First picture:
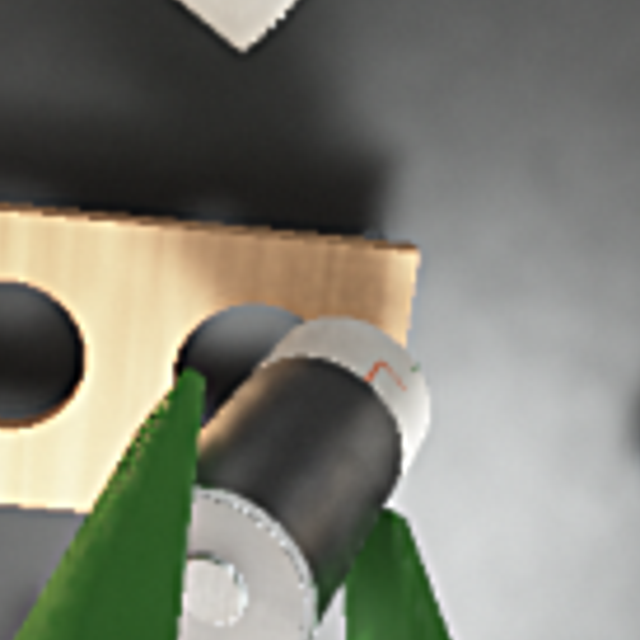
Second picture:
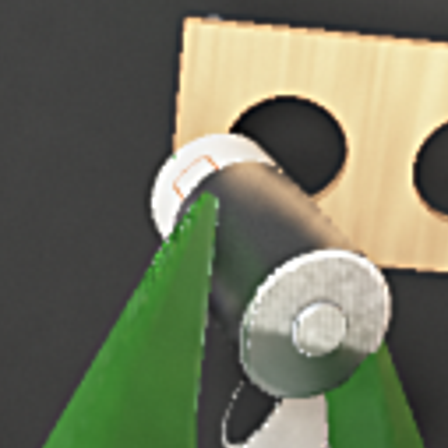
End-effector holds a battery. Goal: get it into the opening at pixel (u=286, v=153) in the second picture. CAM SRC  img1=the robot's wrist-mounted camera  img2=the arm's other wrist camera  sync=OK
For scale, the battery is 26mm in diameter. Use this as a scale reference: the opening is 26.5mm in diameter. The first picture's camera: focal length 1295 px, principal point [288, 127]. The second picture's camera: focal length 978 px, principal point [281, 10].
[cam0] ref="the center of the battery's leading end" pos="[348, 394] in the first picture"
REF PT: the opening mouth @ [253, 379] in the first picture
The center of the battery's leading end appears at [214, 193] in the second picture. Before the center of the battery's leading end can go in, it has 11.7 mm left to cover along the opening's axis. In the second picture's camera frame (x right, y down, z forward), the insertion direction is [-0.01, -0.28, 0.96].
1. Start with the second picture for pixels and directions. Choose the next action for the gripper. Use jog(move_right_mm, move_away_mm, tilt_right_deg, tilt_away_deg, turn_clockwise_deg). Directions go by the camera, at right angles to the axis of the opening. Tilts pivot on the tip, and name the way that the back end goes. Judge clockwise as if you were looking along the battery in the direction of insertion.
jog(14.5, -4.0, -22, 2, 0)
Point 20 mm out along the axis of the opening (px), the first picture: [251, 442]
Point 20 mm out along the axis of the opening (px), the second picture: [288, 197]
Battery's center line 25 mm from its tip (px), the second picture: [259, 251]
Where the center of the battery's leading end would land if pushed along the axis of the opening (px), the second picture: [217, 168]
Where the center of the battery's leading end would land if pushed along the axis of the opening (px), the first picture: [344, 360]
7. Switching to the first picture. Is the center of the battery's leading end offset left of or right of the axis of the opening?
Right
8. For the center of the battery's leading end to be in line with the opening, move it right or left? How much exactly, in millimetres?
14.8 mm left
